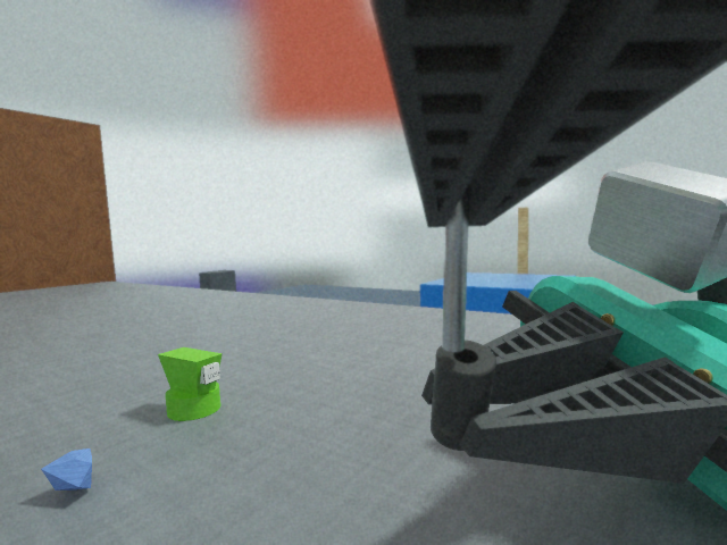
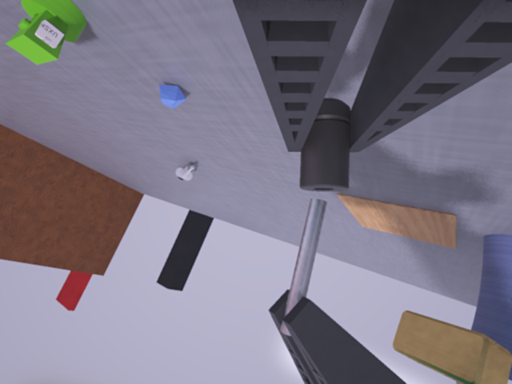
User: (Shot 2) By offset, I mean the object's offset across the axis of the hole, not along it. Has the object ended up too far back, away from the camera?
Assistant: Yes

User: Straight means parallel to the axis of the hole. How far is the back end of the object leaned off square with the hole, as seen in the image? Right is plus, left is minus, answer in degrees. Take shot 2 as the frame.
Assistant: -11°

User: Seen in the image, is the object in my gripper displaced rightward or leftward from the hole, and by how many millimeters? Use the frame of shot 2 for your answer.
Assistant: Leftward, 1.4 mm

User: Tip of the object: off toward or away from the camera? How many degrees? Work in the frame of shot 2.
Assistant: Away, 7°

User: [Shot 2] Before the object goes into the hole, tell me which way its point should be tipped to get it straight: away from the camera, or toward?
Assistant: Toward
